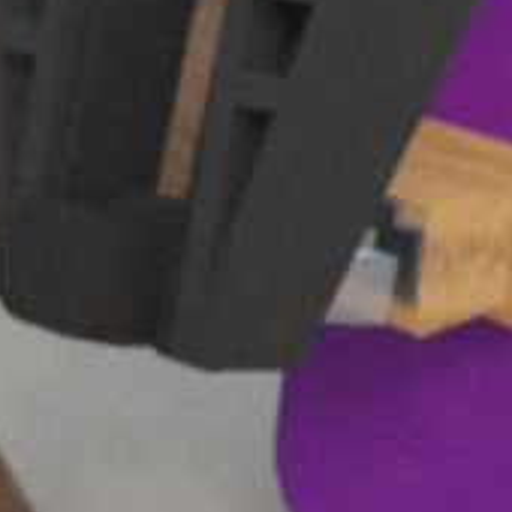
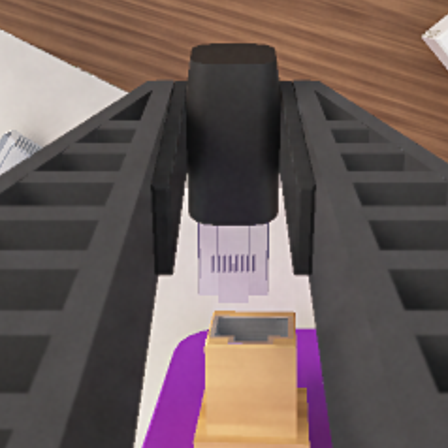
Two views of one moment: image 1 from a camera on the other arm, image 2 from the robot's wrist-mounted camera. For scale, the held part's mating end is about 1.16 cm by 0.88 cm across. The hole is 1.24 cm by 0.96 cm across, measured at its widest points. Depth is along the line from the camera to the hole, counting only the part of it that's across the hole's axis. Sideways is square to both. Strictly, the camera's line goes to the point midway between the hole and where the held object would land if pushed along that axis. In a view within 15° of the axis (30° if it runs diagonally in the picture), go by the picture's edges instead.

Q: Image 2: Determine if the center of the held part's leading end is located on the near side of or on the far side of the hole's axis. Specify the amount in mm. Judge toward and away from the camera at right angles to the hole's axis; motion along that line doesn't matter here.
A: 0.7 mm to the far side

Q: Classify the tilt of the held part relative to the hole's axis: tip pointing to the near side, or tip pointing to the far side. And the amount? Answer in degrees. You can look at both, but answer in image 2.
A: 13° to the far side

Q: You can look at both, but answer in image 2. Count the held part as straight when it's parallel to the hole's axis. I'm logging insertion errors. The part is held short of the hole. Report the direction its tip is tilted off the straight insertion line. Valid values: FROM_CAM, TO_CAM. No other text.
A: FROM_CAM

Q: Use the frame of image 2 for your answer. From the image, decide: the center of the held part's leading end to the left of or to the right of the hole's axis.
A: Left

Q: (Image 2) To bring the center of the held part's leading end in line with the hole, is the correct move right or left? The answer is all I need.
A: Right

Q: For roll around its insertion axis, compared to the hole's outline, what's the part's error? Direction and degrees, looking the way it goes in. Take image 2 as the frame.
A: Counterclockwise 4°

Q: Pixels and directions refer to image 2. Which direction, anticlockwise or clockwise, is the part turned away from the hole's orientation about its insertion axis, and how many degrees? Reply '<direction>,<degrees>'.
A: anticlockwise,4
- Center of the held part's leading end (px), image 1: [348, 277]
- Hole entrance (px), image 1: [368, 251]
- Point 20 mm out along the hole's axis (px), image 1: [243, 289]
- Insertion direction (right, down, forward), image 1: [0.59, -0.02, 0.80]
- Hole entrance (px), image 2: [252, 327]
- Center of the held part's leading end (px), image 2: [233, 285]
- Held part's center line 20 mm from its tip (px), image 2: [233, 180]
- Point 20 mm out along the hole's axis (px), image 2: [250, 214]
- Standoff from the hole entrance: 7.3 mm
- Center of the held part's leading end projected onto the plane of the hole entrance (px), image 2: [234, 325]
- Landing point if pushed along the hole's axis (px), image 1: [391, 263]
